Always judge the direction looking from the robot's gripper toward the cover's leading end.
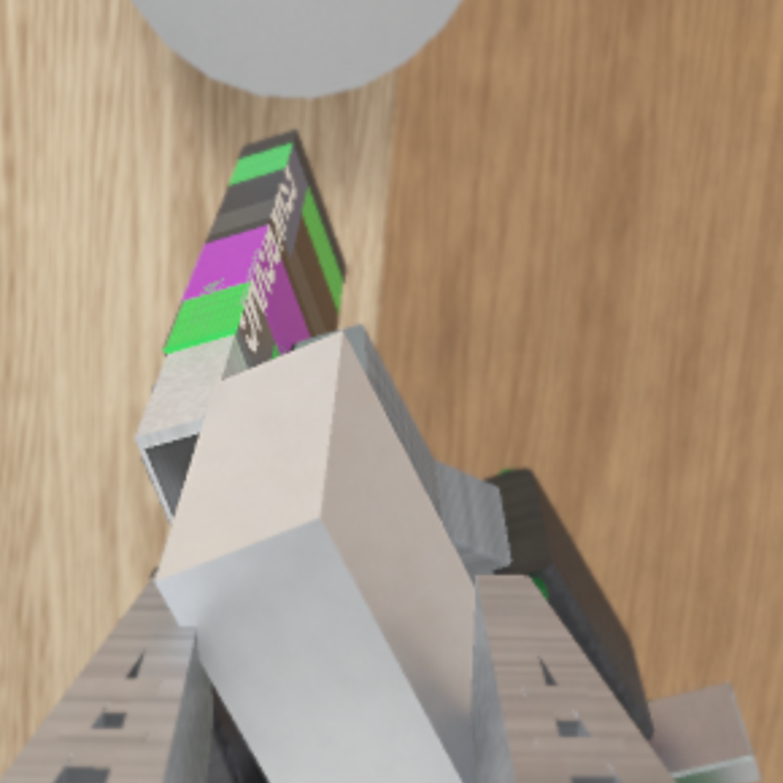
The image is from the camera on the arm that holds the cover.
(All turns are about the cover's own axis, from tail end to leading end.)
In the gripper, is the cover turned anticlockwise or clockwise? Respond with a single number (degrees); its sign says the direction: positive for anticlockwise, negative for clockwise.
+26.0
